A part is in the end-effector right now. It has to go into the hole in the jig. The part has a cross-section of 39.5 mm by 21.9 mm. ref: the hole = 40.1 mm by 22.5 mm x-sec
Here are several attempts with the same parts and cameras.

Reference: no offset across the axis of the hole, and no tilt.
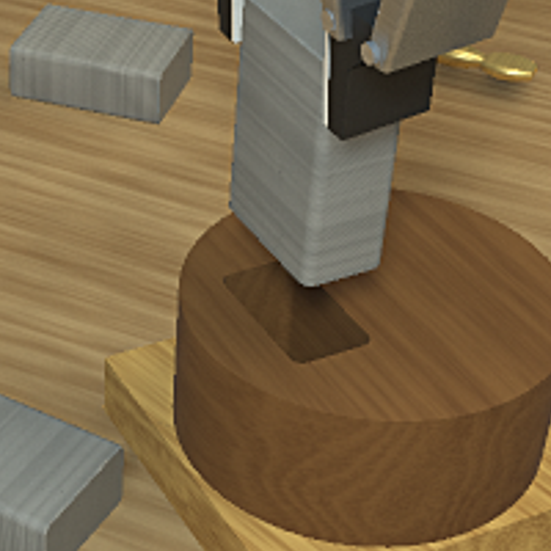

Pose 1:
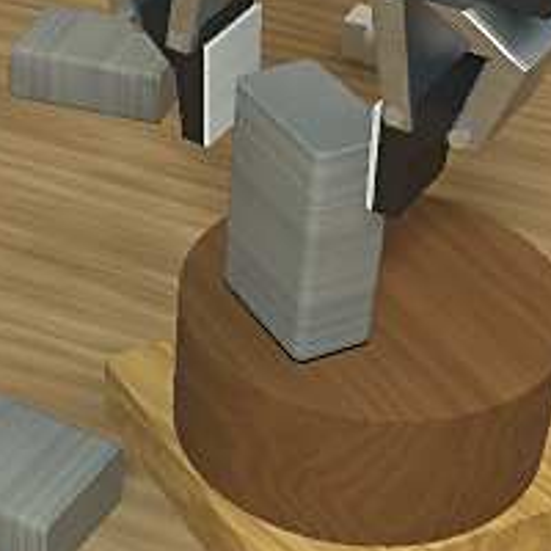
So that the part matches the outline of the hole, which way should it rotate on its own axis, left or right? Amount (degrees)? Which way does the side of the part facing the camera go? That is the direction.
0 deg

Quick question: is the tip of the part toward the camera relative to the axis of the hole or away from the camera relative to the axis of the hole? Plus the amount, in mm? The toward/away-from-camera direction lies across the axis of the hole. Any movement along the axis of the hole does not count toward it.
0 mm

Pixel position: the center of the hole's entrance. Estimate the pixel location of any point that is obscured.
(294, 308)

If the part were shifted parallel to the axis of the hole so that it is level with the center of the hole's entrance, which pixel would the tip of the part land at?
(294, 308)

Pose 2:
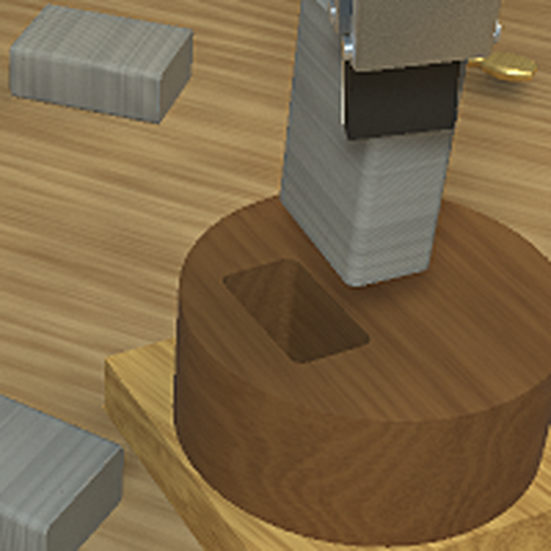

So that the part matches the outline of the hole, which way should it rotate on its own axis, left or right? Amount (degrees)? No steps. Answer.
4 deg right

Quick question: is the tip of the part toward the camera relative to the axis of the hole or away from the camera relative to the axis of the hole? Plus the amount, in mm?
3 mm toward

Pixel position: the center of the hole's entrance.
(294, 308)

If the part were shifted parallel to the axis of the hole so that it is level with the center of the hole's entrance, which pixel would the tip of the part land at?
(340, 321)

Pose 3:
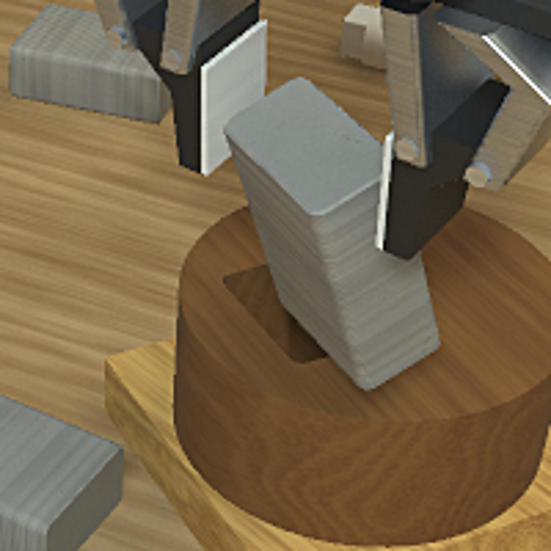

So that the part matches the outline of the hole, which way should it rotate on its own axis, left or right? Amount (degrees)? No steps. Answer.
1 deg left

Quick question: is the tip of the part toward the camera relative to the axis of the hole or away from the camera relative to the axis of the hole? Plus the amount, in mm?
22 mm toward

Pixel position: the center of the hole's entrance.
(294, 308)

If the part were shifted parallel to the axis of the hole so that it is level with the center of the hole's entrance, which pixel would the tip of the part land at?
(351, 370)
